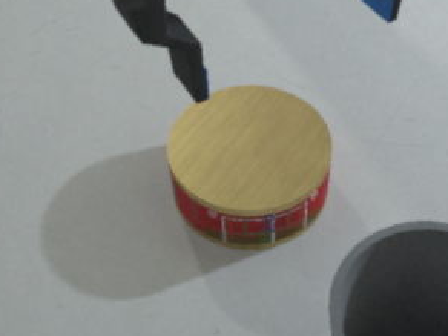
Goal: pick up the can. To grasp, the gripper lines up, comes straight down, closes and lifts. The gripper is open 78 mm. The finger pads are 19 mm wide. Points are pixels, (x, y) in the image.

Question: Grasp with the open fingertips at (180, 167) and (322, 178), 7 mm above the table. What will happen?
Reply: A finger hits the can on the way in.
